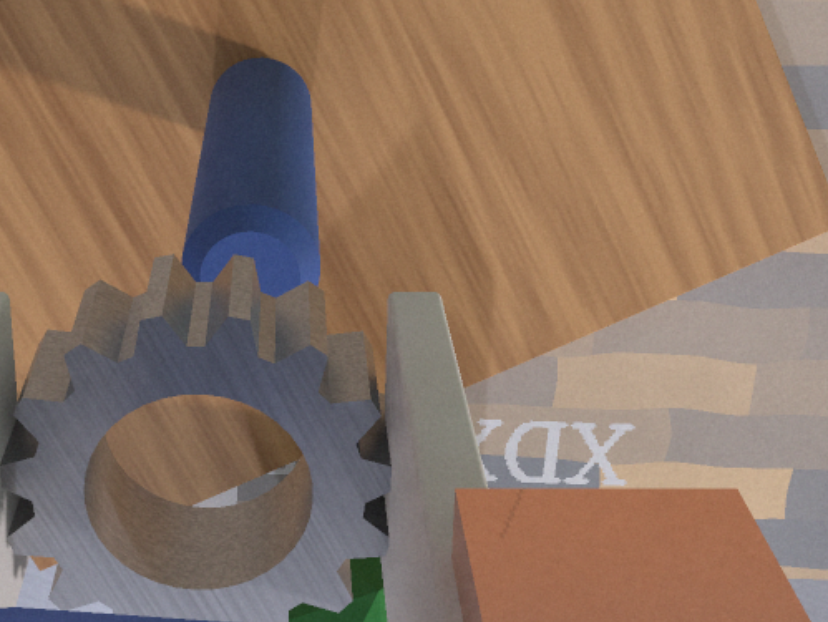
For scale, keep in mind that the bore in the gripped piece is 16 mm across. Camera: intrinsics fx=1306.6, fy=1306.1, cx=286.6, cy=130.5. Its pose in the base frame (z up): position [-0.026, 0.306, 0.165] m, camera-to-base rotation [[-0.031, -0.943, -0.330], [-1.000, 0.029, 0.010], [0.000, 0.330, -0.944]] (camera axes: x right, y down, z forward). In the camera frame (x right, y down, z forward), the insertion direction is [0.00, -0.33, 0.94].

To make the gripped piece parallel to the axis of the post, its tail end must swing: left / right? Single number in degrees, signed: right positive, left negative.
0

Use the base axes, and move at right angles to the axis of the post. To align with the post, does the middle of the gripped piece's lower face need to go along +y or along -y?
-y

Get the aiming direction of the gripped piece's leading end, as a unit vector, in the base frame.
[0.00, 0.00, -1.00]

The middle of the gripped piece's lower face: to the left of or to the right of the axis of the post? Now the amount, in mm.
Left, 2.7 mm

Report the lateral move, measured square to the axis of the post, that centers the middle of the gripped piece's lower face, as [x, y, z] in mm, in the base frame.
[-1.1, -2.6, 0.0]

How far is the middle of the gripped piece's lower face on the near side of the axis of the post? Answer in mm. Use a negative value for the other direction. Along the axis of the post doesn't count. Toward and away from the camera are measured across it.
0.8

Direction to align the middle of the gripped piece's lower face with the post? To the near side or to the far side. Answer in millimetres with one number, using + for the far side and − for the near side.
0.8

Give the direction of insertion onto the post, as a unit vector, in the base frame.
[0.00, 0.00, -1.00]

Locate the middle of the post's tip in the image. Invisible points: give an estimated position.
(250, 277)

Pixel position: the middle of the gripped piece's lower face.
(206, 419)

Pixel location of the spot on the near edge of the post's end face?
(254, 231)

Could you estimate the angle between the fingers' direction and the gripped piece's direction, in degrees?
0°

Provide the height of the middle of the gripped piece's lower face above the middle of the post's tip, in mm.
27.2 mm

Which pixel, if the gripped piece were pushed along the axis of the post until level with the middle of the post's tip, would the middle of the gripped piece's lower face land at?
(223, 267)

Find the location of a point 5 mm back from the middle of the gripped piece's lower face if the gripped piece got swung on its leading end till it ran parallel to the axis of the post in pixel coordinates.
(202, 456)

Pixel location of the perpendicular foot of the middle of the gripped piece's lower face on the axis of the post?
(240, 431)
